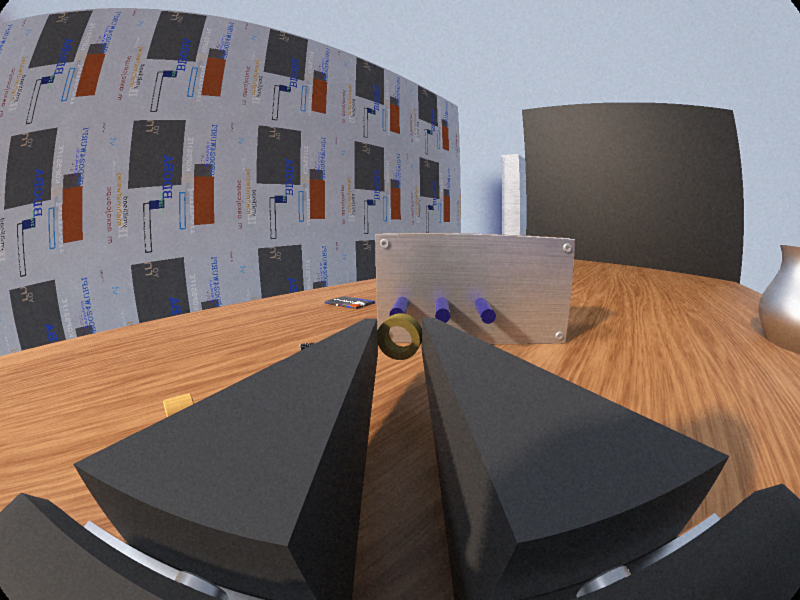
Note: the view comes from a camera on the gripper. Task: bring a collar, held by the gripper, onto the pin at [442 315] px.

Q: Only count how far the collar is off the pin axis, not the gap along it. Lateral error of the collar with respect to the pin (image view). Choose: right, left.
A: Left

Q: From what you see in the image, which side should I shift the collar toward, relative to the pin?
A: The right

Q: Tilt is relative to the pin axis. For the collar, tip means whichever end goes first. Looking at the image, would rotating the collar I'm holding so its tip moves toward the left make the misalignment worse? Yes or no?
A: No

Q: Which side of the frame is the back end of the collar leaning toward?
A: Left

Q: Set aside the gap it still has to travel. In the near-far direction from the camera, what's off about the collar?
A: It's too far from the camera.

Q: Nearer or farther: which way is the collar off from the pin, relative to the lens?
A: Farther

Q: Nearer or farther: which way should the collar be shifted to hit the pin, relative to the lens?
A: Nearer
